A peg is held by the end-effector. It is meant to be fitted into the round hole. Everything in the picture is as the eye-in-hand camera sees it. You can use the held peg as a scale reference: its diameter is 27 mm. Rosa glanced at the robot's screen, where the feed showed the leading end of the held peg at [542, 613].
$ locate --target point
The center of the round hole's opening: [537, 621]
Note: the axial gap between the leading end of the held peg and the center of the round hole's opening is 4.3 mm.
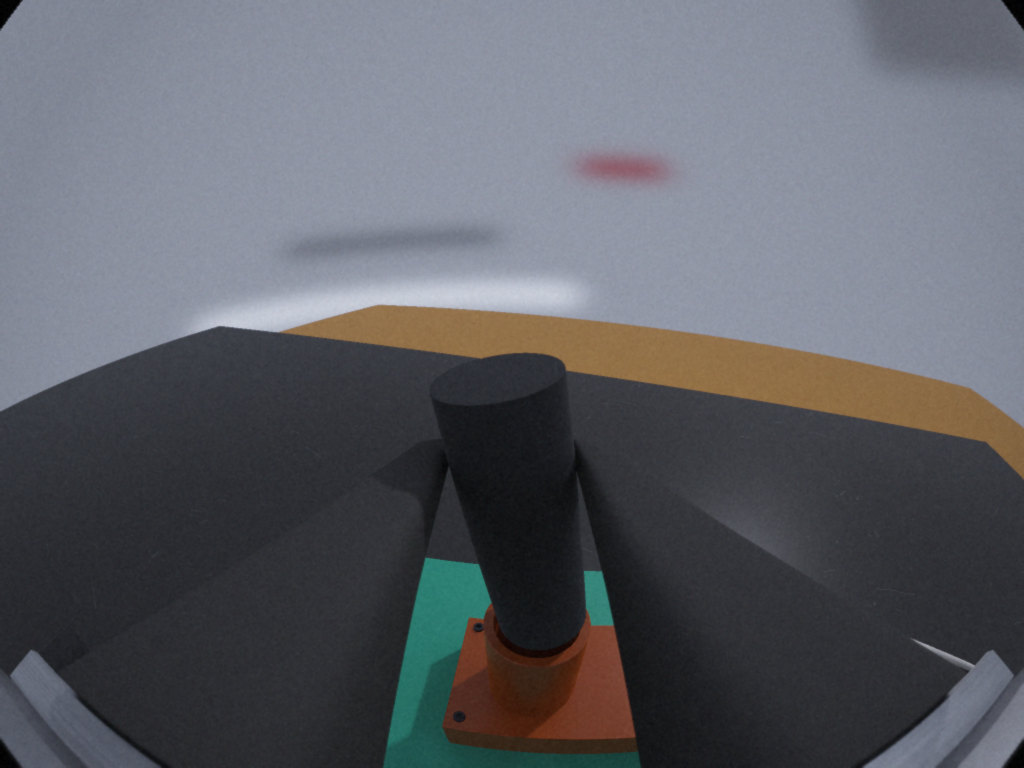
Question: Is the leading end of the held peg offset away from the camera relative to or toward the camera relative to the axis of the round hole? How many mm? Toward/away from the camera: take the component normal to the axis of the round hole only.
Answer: Away, 0.4 mm
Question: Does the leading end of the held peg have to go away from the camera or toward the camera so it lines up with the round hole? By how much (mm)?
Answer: Toward, 0.4 mm
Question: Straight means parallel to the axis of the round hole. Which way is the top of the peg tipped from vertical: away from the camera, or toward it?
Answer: toward
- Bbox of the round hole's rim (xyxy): [493, 589, 580, 658]
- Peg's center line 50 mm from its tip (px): [517, 489]
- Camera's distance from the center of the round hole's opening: 12.9 cm
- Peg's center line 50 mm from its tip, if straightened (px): [552, 486]
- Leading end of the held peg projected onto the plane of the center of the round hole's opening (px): [541, 621]
